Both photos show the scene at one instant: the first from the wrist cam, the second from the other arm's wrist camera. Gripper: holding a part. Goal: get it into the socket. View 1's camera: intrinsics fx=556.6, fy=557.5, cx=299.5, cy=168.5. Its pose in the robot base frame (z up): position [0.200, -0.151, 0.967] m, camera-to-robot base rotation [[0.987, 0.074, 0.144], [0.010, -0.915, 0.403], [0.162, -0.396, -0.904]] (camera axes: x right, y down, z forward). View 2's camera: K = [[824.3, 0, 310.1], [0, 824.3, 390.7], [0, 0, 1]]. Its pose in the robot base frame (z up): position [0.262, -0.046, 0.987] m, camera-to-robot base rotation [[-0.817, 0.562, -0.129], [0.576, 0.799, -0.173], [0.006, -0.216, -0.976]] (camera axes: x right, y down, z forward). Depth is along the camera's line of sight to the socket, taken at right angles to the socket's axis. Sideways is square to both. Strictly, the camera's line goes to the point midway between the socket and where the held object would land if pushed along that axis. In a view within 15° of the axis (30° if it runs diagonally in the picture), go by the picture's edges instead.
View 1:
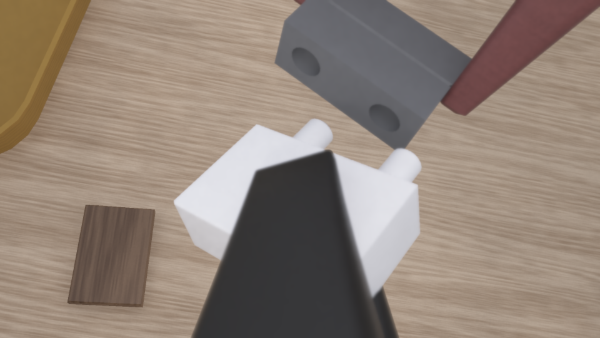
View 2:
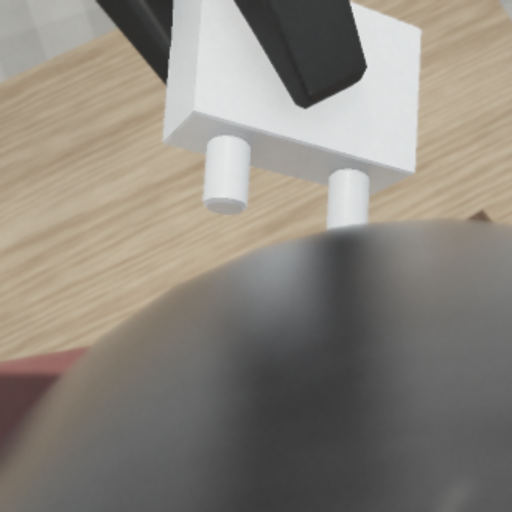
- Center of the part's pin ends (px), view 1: (362, 143)
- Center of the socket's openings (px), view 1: (344, 89)
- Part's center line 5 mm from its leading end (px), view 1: (350, 157)
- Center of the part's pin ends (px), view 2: (288, 222)
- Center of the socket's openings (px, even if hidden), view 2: (355, 277)
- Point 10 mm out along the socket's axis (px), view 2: (355, 220)
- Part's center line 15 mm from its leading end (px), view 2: (293, 137)
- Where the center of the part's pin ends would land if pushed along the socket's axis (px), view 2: (287, 276)
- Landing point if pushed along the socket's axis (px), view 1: (384, 117)

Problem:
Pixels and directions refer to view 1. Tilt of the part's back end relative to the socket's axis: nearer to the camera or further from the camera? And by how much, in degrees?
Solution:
3 deg nearer

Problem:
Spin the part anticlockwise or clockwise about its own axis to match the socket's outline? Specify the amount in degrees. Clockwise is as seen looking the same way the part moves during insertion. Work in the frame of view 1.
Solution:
28 deg clockwise

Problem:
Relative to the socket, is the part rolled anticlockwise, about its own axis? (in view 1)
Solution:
Yes

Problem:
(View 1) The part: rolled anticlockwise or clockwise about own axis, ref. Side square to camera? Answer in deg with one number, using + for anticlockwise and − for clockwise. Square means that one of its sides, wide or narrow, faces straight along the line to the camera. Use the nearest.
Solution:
35

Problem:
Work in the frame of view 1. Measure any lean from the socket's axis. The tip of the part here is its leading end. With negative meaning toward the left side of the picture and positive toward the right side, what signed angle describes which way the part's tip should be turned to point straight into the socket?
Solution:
-3°

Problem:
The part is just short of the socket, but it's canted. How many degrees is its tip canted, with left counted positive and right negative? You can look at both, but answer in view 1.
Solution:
-3°

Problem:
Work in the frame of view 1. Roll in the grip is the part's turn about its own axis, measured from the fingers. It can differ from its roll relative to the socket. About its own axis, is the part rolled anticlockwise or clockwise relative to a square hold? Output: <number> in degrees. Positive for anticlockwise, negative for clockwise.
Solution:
-9
